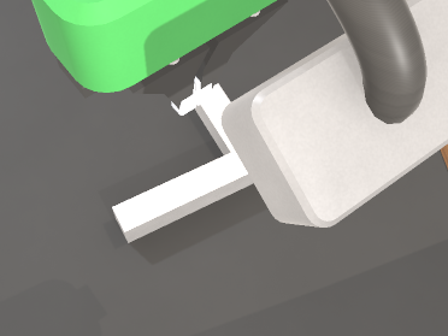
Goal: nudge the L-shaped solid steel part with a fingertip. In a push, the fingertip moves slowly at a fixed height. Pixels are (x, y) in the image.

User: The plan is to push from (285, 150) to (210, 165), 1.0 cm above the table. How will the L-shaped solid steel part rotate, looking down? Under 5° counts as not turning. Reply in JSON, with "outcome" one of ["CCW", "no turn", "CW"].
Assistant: {"outcome": "no turn"}
